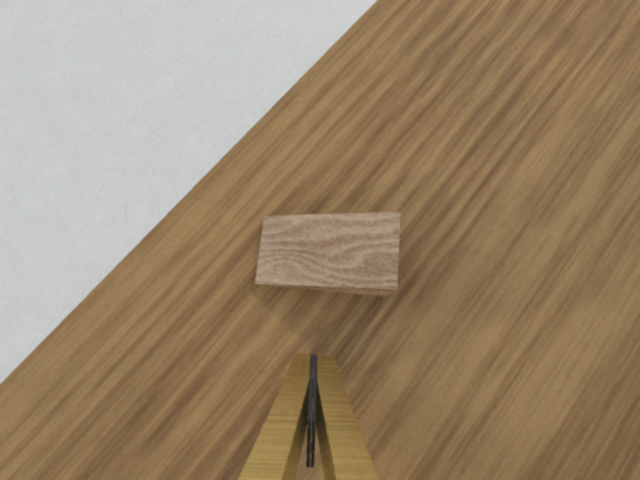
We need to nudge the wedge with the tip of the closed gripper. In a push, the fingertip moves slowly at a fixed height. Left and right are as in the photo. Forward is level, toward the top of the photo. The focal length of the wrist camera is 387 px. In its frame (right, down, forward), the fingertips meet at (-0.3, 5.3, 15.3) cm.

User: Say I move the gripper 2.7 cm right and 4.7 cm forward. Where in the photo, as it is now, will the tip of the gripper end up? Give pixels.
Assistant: (376, 256)

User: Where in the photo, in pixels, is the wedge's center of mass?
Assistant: (341, 253)

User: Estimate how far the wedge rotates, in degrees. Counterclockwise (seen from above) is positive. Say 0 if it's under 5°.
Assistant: 31

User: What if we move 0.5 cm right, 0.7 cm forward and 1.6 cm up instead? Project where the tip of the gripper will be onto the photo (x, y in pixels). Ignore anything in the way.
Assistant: (326, 355)
